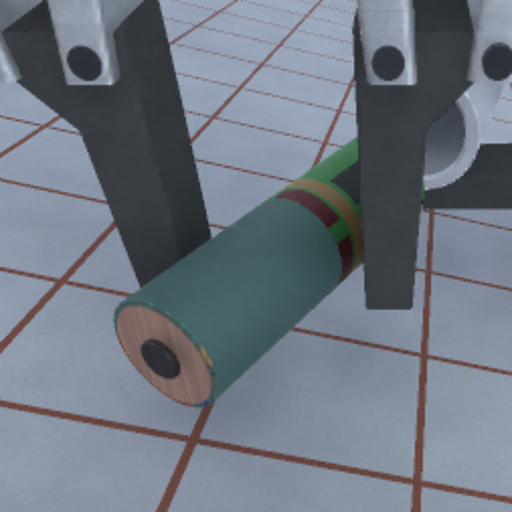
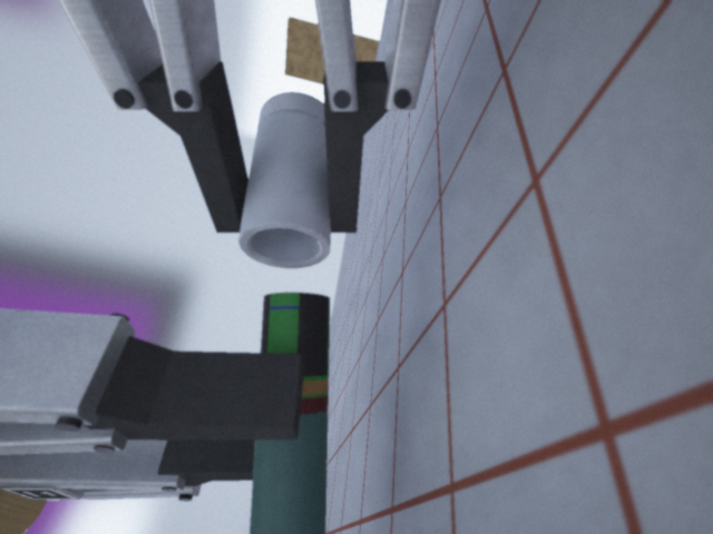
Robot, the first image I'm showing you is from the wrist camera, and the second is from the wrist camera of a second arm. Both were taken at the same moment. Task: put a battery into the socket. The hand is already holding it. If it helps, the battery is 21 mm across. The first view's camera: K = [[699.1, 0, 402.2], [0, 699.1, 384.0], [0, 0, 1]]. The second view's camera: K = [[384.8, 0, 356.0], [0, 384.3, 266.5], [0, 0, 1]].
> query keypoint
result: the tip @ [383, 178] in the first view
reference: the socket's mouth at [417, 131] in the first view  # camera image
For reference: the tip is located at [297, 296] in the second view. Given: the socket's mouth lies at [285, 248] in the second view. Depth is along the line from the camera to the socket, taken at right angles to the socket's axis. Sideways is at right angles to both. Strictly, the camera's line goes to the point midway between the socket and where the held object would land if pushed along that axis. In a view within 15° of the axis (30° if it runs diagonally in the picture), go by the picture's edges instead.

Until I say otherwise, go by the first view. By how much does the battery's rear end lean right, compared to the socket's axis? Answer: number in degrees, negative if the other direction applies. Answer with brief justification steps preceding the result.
Tip at [383, 178]
50 mm back along its center line: [242, 292]
If it were straight, that would be at [306, 309]
The difference has a component of 65.1 px left
At about 5.85 px/mm, that's 65.1 / 5.85 = 11.1 mm
Its rear end leans asin(11.1 / 50) = 13° that way, so its tip points right
Answer: -13
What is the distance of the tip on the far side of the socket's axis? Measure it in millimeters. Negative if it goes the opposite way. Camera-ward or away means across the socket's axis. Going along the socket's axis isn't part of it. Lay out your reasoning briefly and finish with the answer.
The first view: tip at [383, 178], socket at [417, 131]
The second view: tip at [297, 296], socket at [285, 248]
Let g be the gap along the axis, d the offset away from the first view's camera, and s the offset to the right in the first view
s ≈ -1.3 mm
In the first view it looks 12.1 mm out along the axis: 0.45 g + 0.89 d + 0.01 s = 12.1
In the second view it looks 14.8 mm out along the axis: 0.87 g + 0.14 d - 0.47 s = 14.8
Solving: g = 15.4 mm, d = 5.8 mm
Answer: 5.8
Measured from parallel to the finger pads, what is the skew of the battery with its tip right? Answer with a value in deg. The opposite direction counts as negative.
28
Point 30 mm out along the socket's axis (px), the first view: [382, 192]
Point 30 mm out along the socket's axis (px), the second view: [276, 337]
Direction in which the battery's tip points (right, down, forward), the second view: [0.00, -0.97, 0.22]
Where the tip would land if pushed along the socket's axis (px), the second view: [300, 254]
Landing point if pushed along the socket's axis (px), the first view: [400, 148]
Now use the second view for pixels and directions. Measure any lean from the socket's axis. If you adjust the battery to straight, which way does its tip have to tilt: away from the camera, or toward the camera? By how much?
Away from the camera, 14 degrees
